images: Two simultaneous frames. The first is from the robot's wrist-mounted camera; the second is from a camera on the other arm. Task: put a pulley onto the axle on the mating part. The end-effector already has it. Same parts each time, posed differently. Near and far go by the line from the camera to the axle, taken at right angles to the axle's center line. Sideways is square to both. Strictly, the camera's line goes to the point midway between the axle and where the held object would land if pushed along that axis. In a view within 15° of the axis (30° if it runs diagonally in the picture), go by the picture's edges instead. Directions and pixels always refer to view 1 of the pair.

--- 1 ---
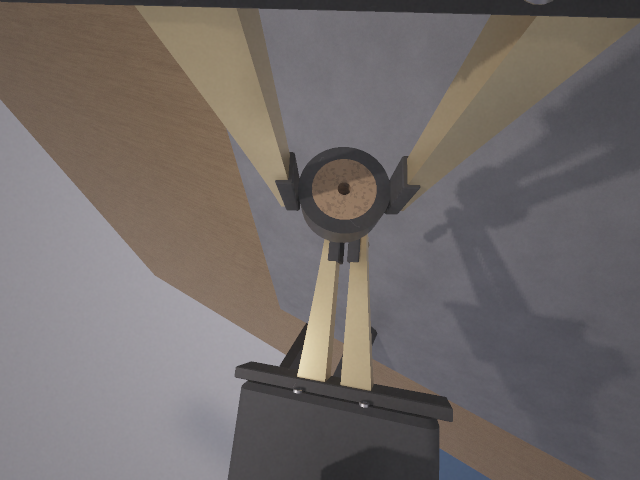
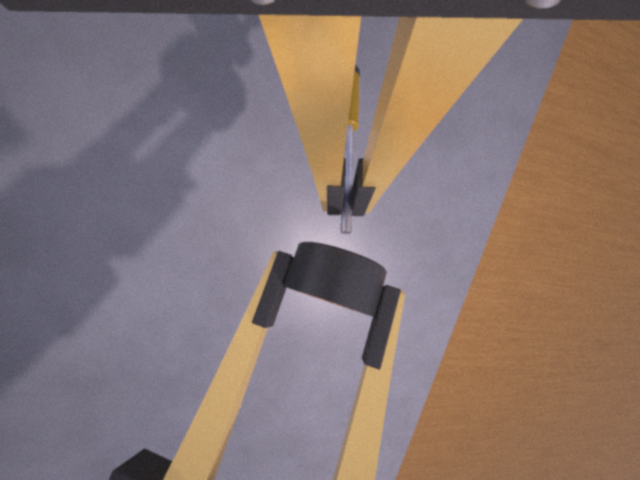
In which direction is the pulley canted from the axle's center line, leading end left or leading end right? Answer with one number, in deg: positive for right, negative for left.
-13
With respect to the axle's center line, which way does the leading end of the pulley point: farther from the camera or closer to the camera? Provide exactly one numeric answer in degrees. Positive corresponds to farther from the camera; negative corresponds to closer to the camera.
8
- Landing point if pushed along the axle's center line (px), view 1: (345, 211)

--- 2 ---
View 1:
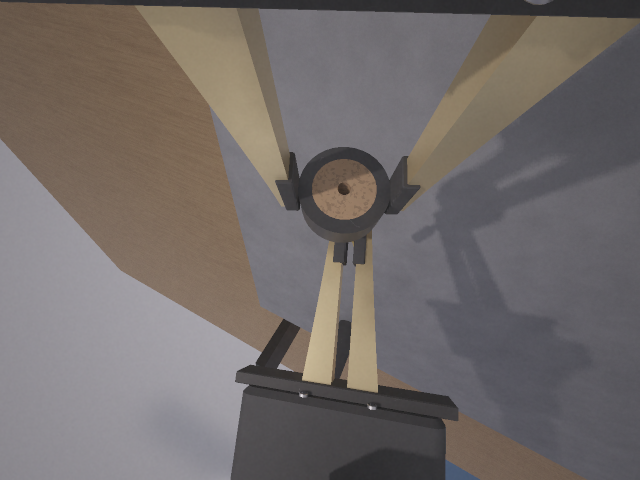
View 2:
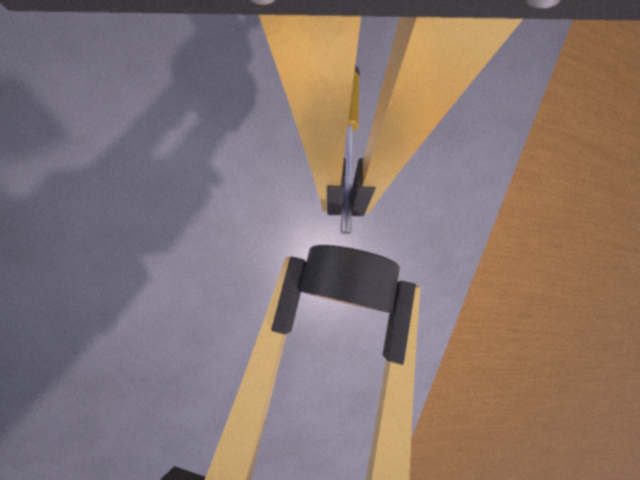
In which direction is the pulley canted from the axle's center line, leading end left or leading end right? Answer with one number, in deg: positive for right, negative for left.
-10
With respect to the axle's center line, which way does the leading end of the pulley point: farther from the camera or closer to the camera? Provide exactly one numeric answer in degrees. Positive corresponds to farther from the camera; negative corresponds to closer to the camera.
3
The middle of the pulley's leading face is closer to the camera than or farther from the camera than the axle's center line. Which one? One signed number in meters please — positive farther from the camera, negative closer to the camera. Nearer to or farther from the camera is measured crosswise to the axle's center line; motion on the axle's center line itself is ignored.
0.0023
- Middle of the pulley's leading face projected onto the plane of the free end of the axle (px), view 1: (343, 211)

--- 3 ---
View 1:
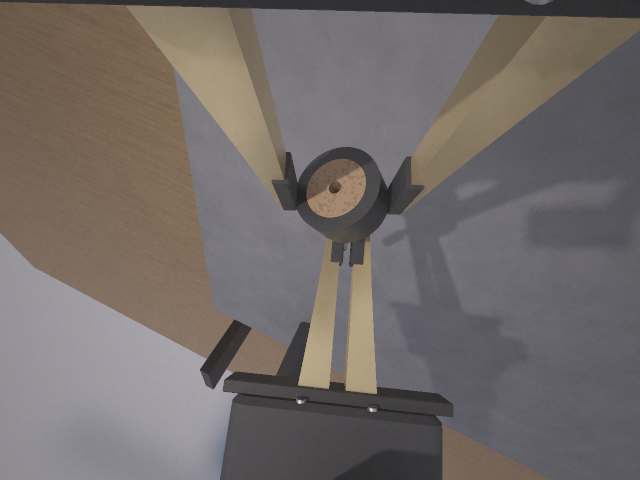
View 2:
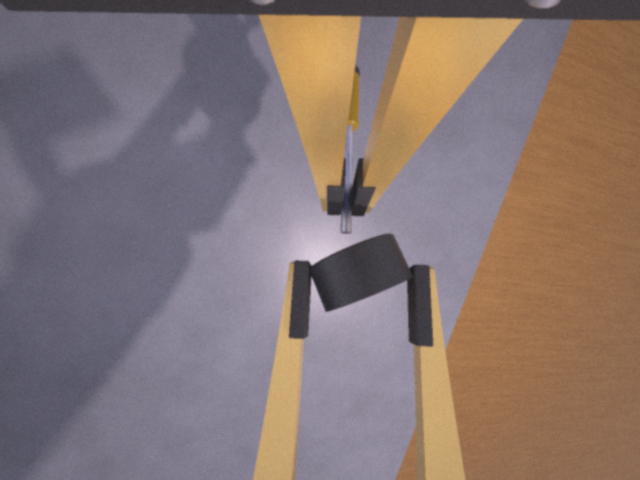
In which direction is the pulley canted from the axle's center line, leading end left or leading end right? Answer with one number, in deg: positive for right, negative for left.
24
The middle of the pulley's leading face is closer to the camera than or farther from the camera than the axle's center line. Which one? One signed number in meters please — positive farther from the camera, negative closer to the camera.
0.0004
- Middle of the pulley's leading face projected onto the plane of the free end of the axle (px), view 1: (347, 210)

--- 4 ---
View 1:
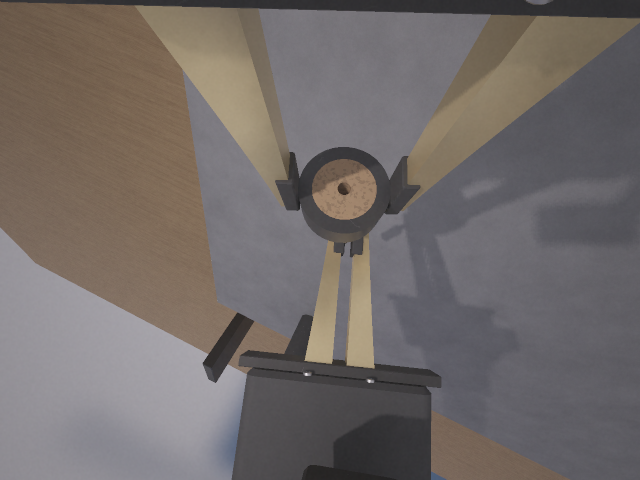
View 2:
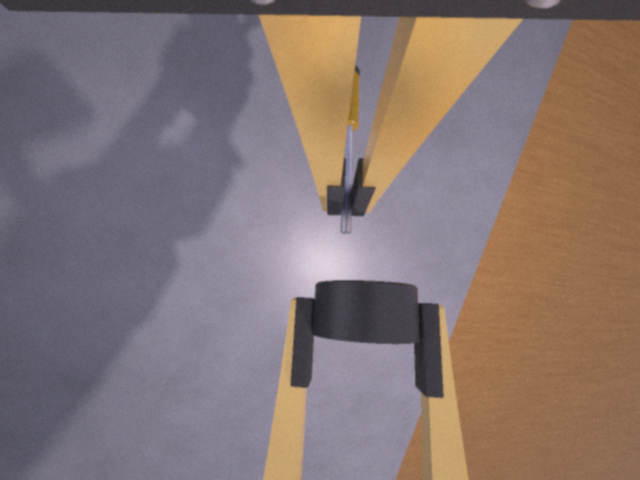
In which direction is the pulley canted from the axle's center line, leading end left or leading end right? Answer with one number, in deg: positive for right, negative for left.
0
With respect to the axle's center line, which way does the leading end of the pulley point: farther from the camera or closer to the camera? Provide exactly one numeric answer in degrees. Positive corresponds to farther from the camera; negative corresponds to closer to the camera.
0
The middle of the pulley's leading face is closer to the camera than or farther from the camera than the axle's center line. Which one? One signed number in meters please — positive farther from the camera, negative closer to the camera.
-0.0081
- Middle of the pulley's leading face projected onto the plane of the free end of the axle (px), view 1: (338, 217)
